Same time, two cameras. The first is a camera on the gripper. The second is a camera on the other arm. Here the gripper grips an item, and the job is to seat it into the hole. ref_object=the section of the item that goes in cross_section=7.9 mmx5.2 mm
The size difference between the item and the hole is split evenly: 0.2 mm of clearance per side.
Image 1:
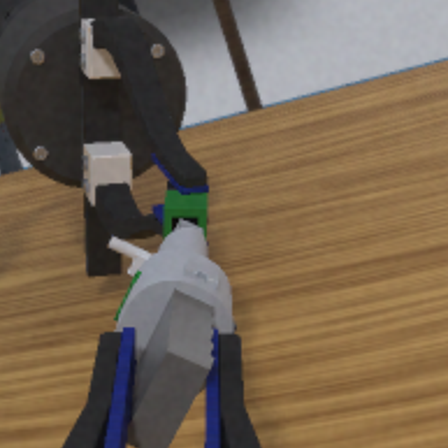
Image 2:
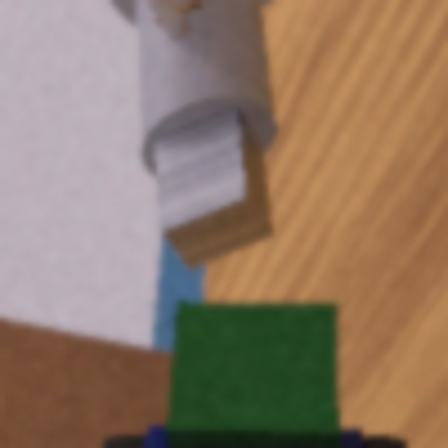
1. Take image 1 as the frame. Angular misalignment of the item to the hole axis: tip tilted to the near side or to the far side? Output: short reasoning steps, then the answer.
Tip at (183, 239)
50 mm back along its center line: (173, 327)
If it were straight, that would be at (174, 356)
The difference has a component of 28.0 px to the near side
At about 5.73 px/mm, that's 28.0 / 5.73 = 4.9 mm
Its rear end leans asin(4.9 / 50) = 6° that way, so its tip points to the far side
Final answer: Far side
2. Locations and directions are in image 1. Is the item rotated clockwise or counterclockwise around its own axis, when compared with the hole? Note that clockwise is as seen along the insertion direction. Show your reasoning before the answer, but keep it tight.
Across its tip, its midline runs from (172, 234) to (195, 245)
Matched to the hole, that would run from (170, 239) to (196, 240)
So it's rolled about 25° clockwise
Final answer: Clockwise
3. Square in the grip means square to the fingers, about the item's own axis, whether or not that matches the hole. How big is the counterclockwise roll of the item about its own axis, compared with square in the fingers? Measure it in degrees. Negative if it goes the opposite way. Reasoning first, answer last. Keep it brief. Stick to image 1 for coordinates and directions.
Across its tip, its midline runs from (172, 234) to (195, 245)
Square in the fingers, that would run from (170, 239) to (196, 240)
So it's rolled about 25° clockwise
Final answer: -25
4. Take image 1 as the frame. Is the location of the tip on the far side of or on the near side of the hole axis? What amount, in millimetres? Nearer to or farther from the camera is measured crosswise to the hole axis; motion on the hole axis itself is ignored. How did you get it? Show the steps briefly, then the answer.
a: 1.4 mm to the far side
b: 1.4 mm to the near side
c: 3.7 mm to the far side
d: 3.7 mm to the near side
Image 1: tip at (183, 239), hole at (185, 235)
Image 2: tip at (216, 235), hole at (258, 345)
Let g be the gap along the axis, d the offset away from image 1's camera, and s the offset to the right in image 1
s ≈ -0.3 mm
In image 1 it looks 1.0 mm out along the axis: 0.36 g + 0.93 d = 1.0
In image 2 it looks 8.8 mm out along the axis: 0.72 g + 0.08 d - 0.69 s = 8.8
Solving: g = 12.3 mm, d = -3.7 mm
Final answer: d
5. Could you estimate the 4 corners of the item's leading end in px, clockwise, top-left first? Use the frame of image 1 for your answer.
(180, 217), (203, 228), (186, 261), (163, 251)
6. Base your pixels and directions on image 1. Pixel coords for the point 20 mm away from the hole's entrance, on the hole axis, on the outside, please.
(182, 271)
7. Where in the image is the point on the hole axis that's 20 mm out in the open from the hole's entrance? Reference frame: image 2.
(265, 174)
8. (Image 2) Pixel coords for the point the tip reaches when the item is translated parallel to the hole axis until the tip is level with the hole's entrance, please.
(209, 344)
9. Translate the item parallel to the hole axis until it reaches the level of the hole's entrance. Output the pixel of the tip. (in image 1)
(185, 219)
